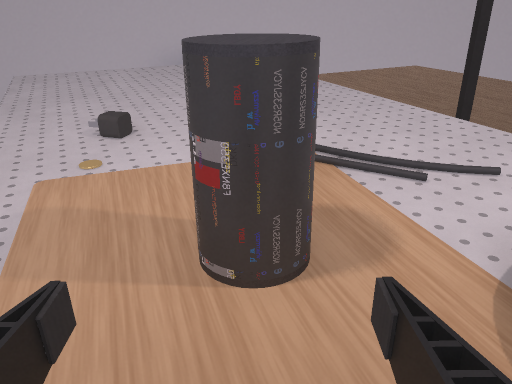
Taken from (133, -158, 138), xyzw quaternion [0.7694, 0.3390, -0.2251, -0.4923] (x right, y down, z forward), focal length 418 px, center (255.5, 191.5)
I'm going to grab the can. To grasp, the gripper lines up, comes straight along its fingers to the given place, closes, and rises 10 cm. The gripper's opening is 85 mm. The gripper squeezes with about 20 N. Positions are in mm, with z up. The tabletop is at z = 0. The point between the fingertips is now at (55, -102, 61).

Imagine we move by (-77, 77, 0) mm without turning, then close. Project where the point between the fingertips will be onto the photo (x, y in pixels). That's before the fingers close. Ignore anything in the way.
(248, 163)

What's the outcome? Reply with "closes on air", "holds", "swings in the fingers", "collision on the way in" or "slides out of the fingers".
holds
